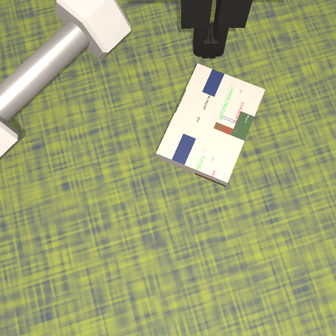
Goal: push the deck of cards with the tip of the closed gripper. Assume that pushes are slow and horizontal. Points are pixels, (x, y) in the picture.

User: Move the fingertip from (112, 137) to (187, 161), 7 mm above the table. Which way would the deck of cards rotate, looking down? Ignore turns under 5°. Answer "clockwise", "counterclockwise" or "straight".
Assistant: counterclockwise
